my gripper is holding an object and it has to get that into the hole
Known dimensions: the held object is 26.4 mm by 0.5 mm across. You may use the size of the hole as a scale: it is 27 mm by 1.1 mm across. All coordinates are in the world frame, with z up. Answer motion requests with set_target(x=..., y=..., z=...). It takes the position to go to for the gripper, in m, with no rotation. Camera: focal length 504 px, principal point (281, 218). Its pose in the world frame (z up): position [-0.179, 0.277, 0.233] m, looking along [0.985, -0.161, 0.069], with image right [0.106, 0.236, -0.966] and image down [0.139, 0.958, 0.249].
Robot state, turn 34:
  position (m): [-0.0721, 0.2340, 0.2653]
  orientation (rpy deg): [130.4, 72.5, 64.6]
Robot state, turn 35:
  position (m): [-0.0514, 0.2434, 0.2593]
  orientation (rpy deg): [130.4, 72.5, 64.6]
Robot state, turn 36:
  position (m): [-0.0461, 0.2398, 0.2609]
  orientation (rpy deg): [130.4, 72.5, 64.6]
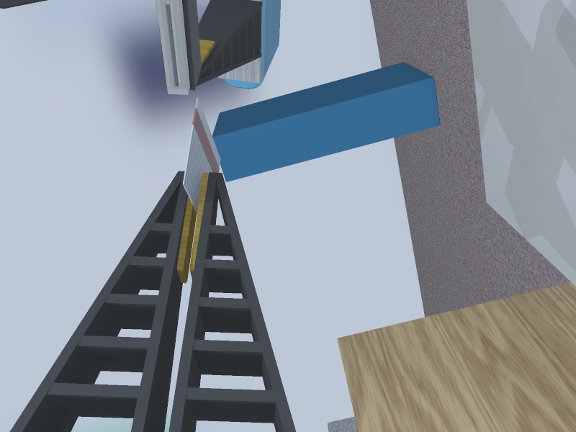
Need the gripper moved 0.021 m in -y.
set_target(x=-0.0461, y=0.2188, z=0.2609)
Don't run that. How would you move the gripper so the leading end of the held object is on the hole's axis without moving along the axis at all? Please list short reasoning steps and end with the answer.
Now at [-0.0461, 0.2398, 0.2609]
Move by [-0.0117, -0.0111, 0.0099]
x: -0.0461 - 0.0117 = -0.0578
y: 0.2398 - 0.0111 = 0.2287
z: 0.2609 + 0.0099 = 0.2708
Answer: set_target(x=-0.0578, y=0.2287, z=0.2708)
